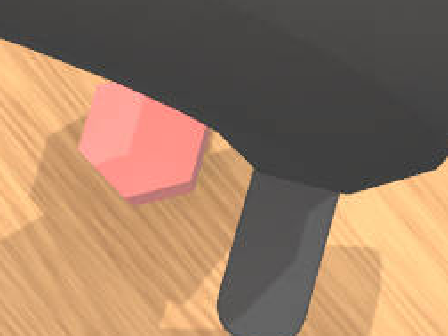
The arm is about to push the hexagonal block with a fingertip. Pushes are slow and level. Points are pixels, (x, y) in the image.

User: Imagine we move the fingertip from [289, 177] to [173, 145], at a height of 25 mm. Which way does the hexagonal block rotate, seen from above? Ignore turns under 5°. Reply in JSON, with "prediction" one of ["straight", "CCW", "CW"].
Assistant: {"prediction": "straight"}
